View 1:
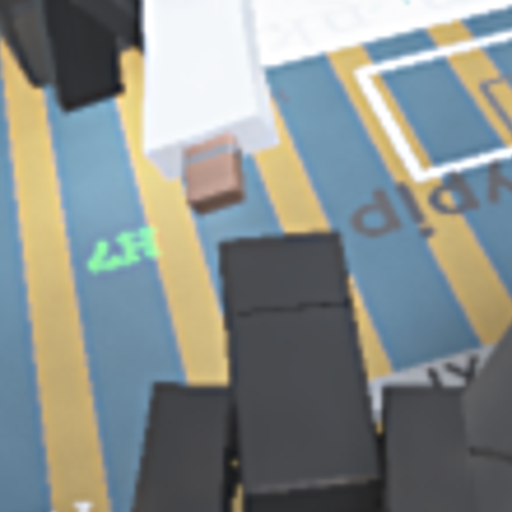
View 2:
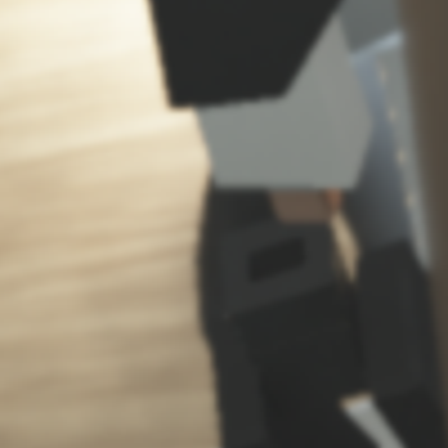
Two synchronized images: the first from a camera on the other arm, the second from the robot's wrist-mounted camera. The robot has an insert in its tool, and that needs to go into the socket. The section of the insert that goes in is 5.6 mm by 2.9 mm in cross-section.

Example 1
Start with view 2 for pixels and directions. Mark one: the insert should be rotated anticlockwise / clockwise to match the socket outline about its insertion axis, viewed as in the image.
anticlockwise
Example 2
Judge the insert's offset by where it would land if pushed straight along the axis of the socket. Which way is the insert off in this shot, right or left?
It's off to the right.
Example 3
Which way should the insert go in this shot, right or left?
It should go left.
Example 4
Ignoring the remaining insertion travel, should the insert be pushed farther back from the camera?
Yes.
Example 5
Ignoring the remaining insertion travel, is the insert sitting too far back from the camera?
No.
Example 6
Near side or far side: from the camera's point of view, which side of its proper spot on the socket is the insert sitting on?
Near side
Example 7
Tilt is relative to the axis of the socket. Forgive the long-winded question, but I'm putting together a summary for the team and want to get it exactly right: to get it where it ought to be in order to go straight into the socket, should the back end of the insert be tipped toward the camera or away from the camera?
Toward
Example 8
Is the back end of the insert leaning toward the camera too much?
No
